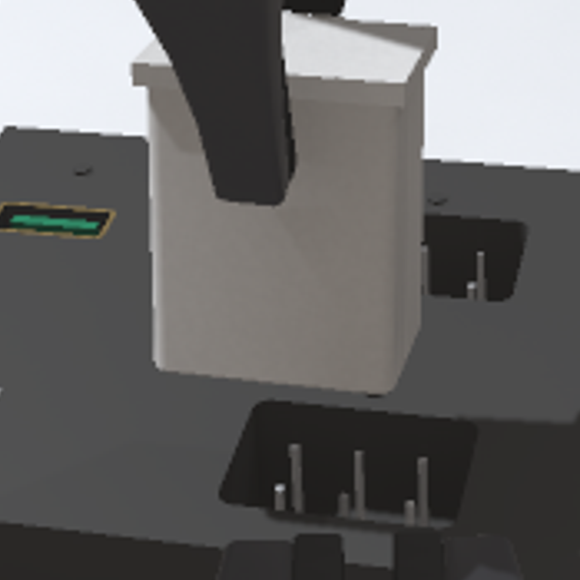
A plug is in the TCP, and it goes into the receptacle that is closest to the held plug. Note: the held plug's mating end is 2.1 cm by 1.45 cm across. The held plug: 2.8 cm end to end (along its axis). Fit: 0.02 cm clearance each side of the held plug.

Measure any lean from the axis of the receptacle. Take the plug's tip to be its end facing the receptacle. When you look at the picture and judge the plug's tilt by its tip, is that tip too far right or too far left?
The tip is too far left.
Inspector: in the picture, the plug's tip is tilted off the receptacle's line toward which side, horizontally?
Left
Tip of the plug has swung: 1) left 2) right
1
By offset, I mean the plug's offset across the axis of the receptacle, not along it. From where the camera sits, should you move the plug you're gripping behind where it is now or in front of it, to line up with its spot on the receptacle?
In front
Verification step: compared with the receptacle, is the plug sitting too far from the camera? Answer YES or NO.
YES
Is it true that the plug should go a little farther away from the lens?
No
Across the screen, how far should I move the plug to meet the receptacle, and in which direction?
5 mm to the right
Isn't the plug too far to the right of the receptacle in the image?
No
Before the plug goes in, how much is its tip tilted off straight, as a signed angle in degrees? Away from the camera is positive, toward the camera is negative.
-9°
